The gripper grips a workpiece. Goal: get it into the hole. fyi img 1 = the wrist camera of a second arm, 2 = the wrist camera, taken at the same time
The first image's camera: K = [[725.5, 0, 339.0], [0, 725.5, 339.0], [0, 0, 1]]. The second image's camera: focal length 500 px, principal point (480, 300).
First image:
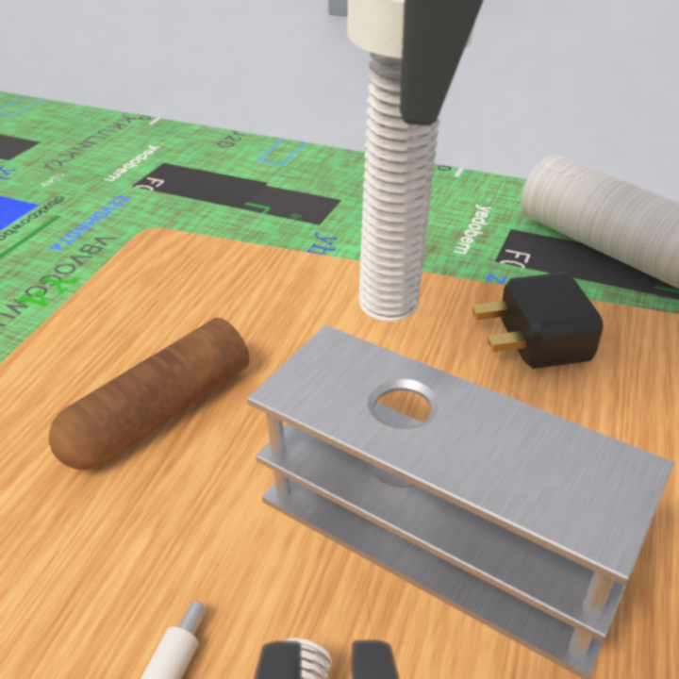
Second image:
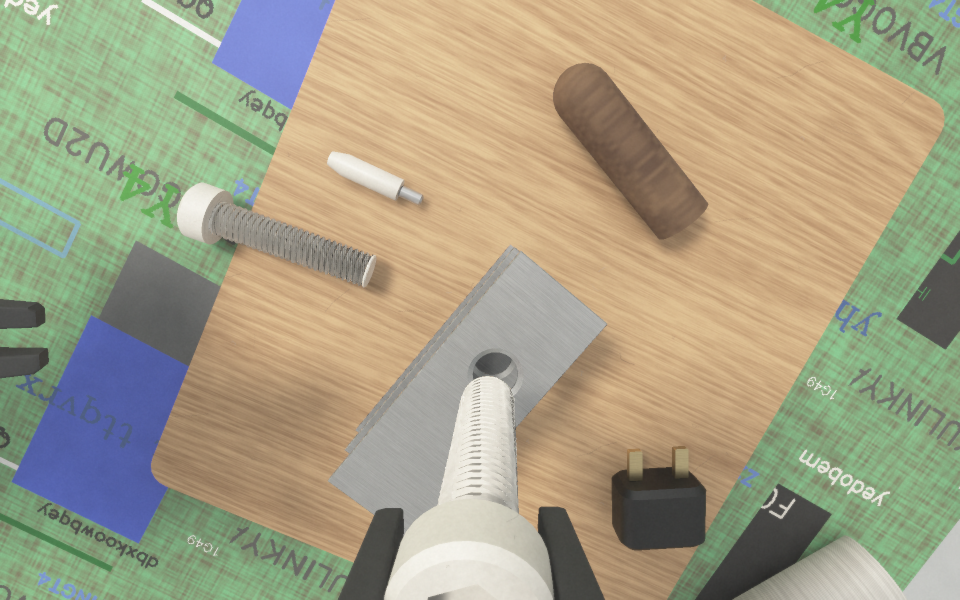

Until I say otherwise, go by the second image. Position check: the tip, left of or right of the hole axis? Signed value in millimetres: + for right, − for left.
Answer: -3.6
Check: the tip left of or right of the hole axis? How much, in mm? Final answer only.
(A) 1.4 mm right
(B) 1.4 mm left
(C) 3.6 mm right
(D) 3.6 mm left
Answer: D
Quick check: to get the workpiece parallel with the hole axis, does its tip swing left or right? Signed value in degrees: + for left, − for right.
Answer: 4
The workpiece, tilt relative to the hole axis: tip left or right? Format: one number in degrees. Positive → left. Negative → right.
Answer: -4
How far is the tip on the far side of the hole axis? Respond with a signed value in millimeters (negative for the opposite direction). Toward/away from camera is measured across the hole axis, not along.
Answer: -6.3
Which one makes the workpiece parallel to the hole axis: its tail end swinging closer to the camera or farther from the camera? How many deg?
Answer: Closer, 1°
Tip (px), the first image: (388, 303)
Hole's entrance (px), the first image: (403, 403)
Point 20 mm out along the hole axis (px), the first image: (404, 353)
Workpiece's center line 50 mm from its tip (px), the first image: (402, 127)
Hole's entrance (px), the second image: (495, 375)
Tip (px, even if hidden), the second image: (487, 400)
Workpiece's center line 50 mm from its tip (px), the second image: (479, 496)
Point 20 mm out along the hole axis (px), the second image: (498, 393)
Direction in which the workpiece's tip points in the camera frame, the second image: [0.05, -0.19, 0.98]
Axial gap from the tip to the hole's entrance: 42.1 mm
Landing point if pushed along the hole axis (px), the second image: (484, 361)
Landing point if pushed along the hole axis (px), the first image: (386, 415)
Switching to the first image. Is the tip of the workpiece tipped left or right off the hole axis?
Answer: Left
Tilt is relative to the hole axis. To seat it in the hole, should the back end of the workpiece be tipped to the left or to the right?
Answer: left
